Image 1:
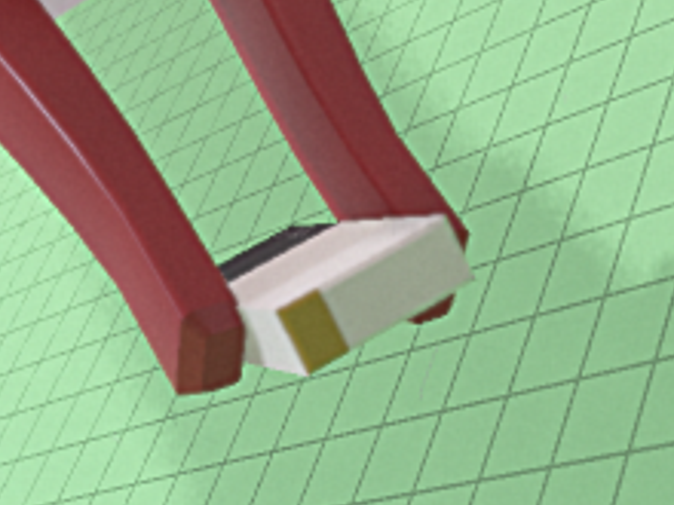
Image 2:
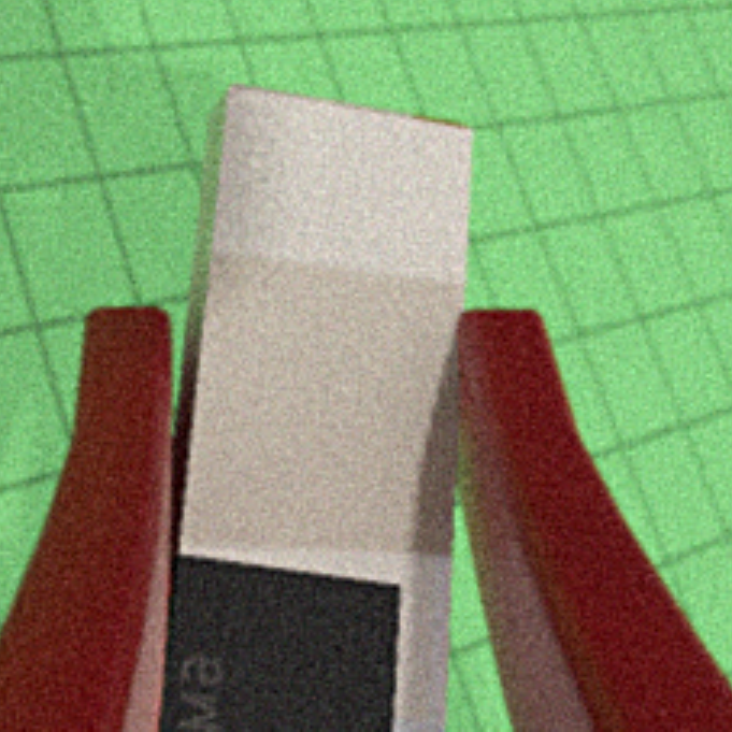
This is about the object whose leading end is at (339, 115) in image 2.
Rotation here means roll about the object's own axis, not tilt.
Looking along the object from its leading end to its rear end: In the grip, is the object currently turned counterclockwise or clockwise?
Counterclockwise
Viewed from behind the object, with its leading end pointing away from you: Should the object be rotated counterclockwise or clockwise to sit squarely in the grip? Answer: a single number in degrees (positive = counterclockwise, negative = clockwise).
12.3
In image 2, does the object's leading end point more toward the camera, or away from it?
Away
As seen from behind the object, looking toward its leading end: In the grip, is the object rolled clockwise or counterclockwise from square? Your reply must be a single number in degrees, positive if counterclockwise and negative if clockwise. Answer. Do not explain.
-12.3
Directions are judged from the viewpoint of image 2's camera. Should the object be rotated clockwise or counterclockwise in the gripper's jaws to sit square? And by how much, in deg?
Counterclockwise, 12.3 deg
